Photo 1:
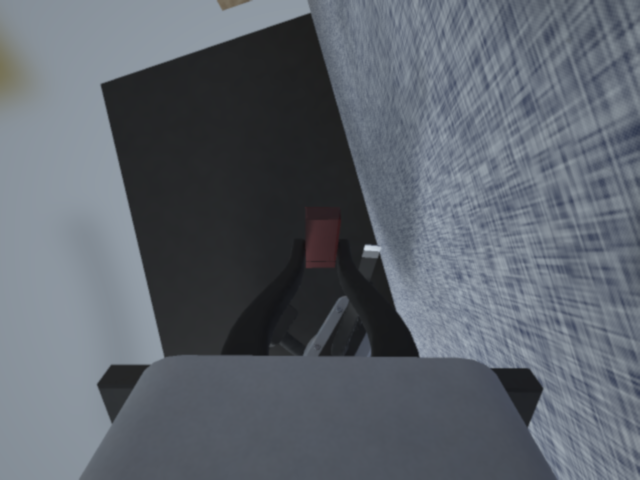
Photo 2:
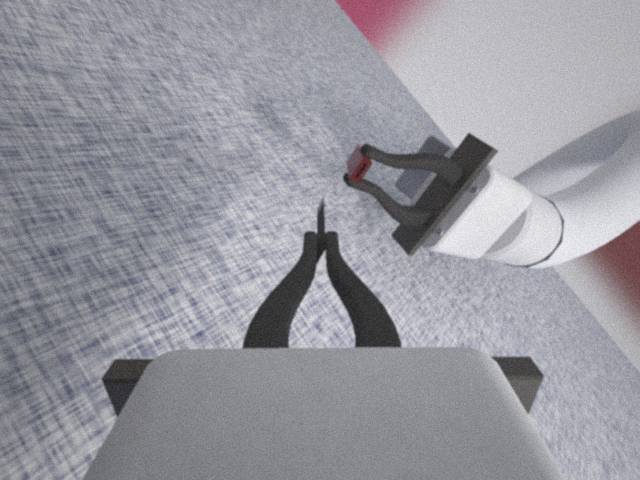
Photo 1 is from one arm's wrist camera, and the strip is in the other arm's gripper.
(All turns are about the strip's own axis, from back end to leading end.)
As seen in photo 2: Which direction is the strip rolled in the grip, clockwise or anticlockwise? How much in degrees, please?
clockwise, 27°
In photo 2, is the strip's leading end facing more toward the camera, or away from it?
away
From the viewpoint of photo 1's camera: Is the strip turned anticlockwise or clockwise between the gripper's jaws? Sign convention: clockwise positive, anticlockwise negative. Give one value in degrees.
-27
